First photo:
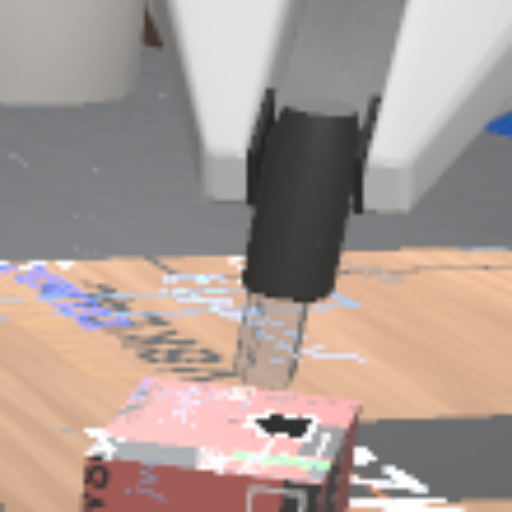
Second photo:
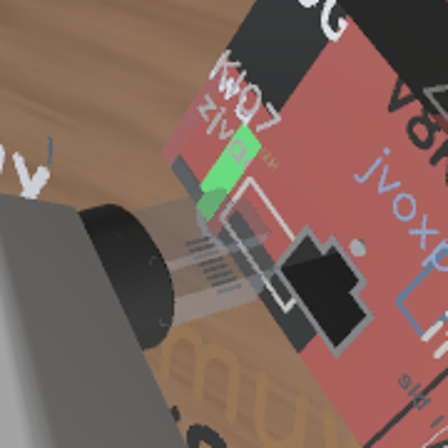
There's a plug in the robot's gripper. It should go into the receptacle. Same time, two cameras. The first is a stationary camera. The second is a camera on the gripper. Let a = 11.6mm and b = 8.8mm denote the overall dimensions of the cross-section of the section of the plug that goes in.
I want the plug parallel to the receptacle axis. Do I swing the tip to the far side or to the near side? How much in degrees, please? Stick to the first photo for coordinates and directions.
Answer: 1° to the near side
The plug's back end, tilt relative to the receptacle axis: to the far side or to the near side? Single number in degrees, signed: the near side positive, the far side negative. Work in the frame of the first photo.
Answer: +1
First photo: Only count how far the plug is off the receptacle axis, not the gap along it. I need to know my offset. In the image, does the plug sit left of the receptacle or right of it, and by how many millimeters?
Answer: Left of it, 4 mm
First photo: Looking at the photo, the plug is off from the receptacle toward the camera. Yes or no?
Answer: Yes
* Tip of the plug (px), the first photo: (269,379)
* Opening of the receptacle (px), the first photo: (287,426)
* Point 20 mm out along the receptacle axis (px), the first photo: (302,304)
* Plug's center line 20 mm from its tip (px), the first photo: (292,256)
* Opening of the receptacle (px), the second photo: (321,291)
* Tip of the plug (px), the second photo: (240,243)
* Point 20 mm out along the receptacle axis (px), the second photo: (189,329)
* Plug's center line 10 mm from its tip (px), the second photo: (168,264)
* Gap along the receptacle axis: 9 mm
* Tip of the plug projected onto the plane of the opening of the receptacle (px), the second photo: (299,228)
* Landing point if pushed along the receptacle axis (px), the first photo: (262,435)
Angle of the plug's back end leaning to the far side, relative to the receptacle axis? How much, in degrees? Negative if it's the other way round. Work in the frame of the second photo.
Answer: +4
